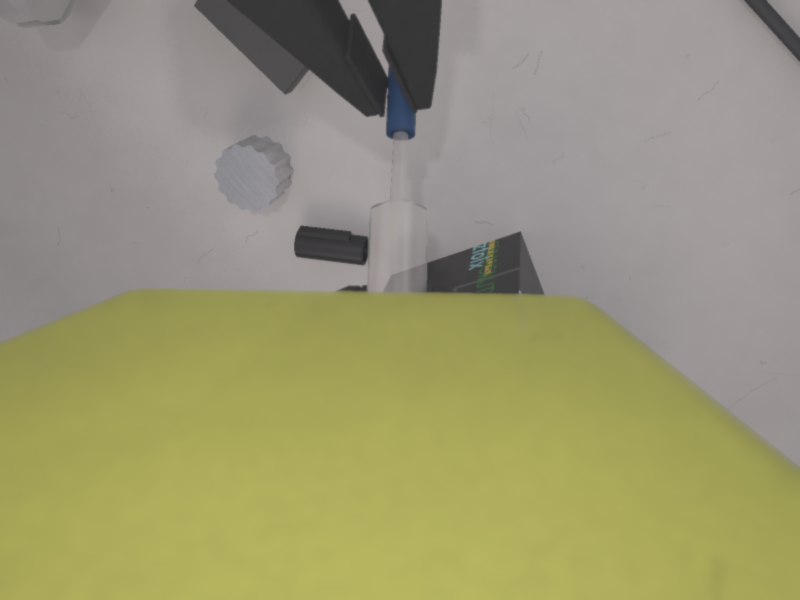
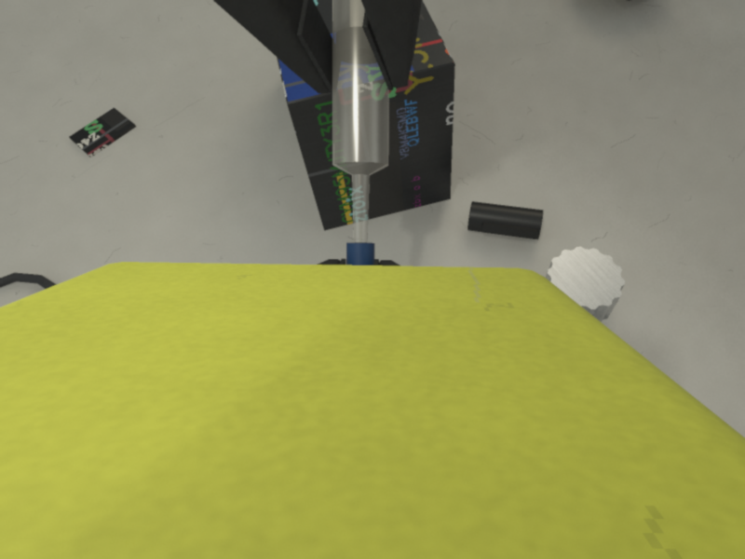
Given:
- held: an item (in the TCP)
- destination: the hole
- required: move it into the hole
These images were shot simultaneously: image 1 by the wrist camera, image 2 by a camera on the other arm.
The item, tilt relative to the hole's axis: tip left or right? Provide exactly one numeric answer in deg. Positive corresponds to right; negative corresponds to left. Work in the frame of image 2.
1
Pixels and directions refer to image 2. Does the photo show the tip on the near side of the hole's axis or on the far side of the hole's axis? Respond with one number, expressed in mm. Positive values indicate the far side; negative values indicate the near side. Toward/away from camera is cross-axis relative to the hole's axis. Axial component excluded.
0.0
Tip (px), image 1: (400, 134)
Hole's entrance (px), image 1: (400, 134)
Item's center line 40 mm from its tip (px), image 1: (397, 267)
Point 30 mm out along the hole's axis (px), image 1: (397, 233)
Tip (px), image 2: (360, 242)
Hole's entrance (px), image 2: (360, 242)
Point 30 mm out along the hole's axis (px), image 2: (361, 143)
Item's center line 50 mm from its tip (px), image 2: (361, 74)
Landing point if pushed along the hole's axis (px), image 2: (360, 242)
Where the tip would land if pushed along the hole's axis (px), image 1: (400, 134)
